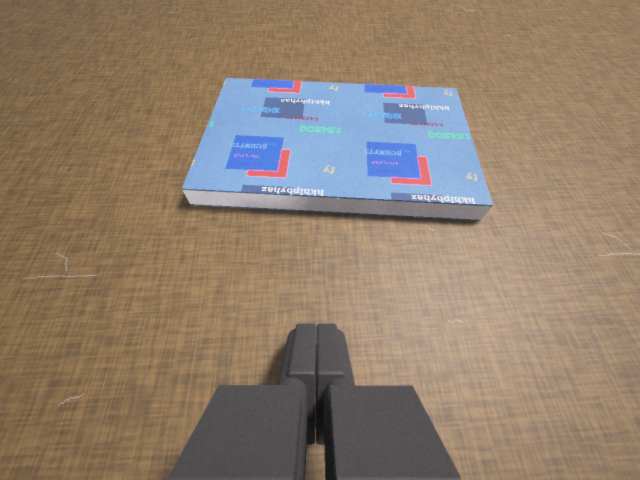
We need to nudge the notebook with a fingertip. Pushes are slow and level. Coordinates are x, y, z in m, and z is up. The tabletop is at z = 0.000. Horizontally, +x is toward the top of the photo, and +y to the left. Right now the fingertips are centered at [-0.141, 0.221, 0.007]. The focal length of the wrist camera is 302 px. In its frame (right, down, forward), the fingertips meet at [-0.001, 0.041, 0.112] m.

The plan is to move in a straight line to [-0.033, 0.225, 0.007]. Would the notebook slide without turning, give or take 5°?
No.

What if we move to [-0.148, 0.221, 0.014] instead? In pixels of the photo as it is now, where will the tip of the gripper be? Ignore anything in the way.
[316, 366]

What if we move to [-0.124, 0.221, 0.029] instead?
[316, 281]
